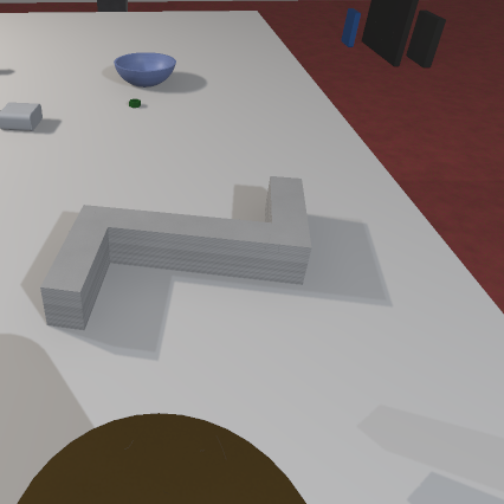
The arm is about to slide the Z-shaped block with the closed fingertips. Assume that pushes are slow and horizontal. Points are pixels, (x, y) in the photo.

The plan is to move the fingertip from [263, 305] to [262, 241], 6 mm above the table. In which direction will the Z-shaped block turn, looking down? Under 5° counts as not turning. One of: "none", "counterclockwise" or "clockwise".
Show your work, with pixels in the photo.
In the photo, it goes mostly up.
The center of mass is at [189, 243]. Projected to the push's height, it's at [188, 254].
The push's line passes right of the center of mass.
Pushing up, right of the center of mass, turns it counterclockwise.
Answer: counterclockwise
